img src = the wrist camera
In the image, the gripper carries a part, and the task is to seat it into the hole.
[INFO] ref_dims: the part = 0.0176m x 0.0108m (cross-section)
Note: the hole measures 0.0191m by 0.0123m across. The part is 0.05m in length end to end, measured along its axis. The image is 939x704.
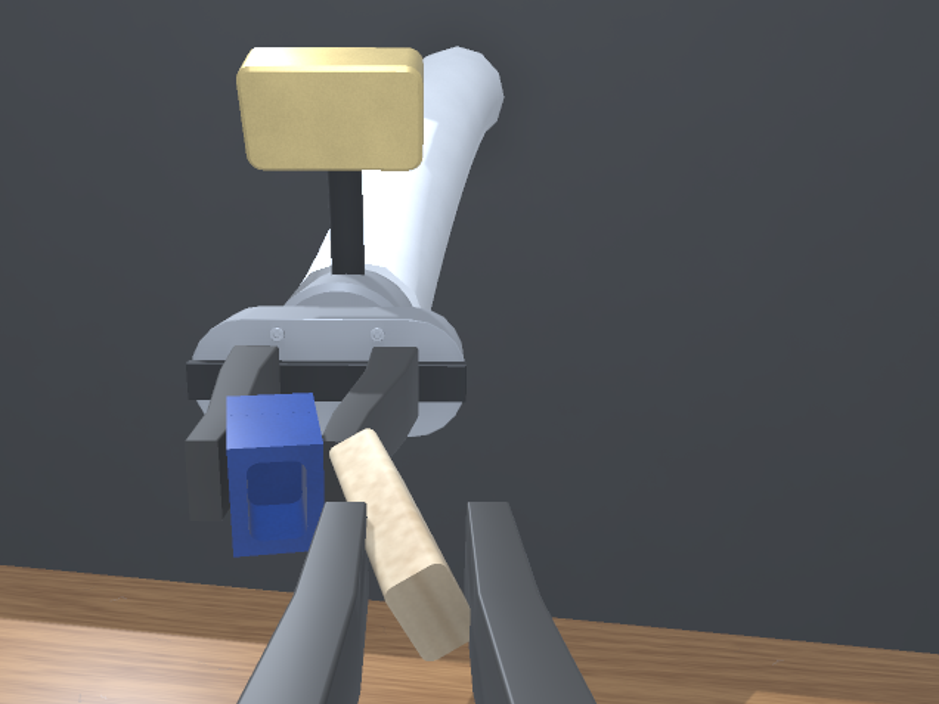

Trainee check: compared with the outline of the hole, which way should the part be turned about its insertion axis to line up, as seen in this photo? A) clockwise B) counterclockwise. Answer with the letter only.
A
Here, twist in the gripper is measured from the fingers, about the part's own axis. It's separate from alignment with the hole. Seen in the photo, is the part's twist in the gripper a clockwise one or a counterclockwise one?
It's a counterclockwise twist.
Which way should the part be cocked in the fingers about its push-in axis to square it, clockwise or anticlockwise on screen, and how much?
clockwise, 26°
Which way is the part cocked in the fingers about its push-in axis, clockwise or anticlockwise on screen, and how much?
anticlockwise, 26°
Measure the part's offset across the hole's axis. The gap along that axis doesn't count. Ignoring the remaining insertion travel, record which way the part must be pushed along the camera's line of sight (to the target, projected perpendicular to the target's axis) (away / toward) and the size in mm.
Away, 3.6 mm
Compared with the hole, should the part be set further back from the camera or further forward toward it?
Further back
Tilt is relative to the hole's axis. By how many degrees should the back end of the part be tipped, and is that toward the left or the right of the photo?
4°, toward the left.
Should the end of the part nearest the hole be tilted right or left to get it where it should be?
right
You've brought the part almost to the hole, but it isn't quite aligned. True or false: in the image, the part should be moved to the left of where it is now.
True
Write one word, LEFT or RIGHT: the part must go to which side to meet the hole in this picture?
LEFT
